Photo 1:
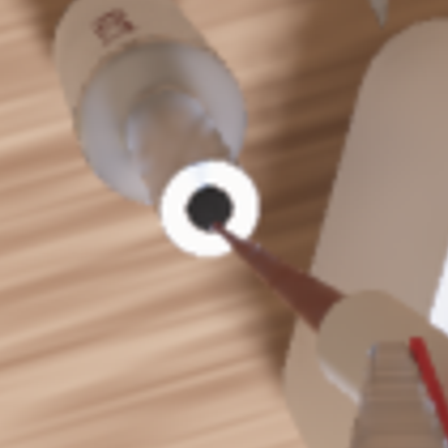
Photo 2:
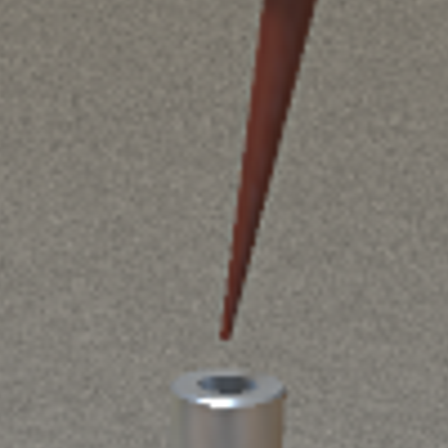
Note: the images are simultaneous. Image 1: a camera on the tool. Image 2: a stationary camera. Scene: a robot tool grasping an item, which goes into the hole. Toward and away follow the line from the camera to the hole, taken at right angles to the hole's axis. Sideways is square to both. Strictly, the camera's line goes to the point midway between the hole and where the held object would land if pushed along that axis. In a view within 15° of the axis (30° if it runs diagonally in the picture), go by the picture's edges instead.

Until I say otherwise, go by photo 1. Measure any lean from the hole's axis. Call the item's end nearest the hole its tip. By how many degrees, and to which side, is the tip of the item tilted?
10° to the left
